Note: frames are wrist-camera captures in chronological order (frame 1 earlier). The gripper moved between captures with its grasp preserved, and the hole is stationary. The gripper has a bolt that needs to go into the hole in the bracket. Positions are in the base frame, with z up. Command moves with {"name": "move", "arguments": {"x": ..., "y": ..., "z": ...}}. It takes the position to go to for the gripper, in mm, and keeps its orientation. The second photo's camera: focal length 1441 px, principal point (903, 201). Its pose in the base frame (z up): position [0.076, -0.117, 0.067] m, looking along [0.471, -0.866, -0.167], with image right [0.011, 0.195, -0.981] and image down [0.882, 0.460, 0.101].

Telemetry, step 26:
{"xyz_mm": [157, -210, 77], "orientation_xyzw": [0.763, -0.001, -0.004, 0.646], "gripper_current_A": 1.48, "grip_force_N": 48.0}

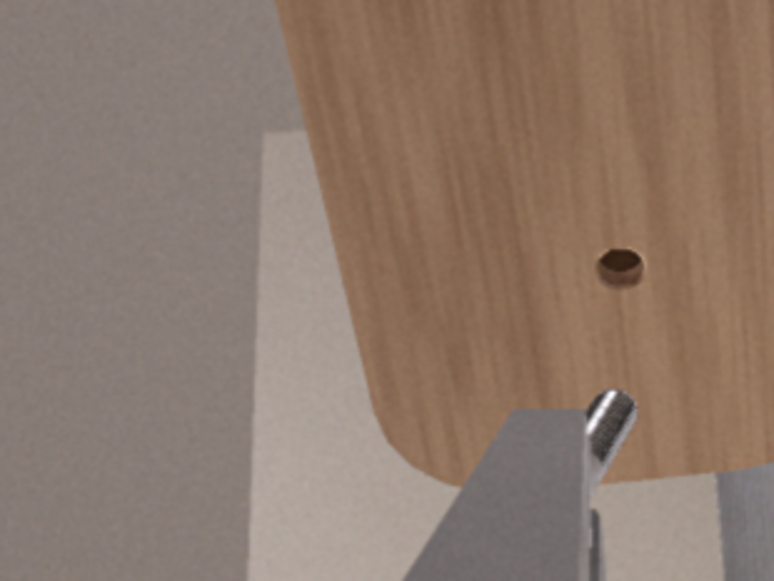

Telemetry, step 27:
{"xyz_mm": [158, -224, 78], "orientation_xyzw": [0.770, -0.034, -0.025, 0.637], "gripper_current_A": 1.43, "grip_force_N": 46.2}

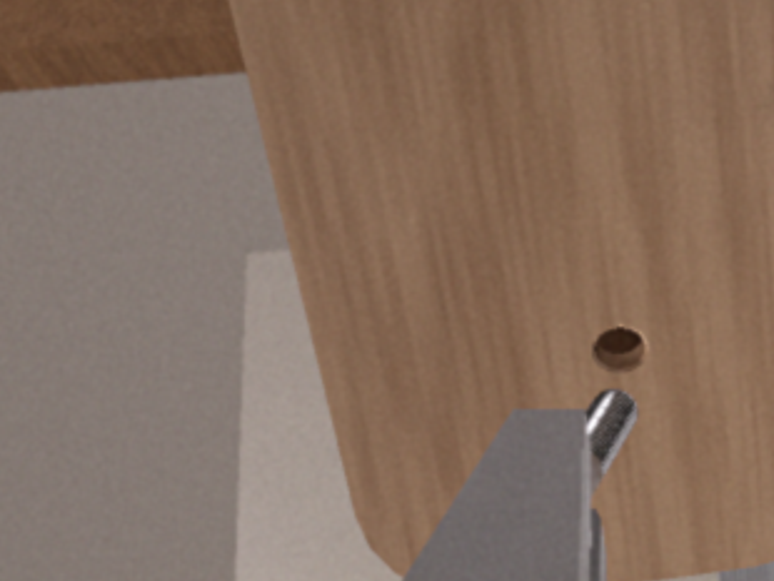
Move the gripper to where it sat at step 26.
{"name": "move", "arguments": {"x": 157, "y": -210, "z": 77}}

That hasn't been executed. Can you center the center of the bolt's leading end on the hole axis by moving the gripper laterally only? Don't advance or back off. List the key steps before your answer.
Now at [158, -224, 78]
Move by [0, 0, -1]
x: 158 + 0 = 158
y: -224 + 0 = -224
z: 78 - 1 = 77
Answer: {"name": "move", "arguments": {"x": 158, "y": -224, "z": 77}}
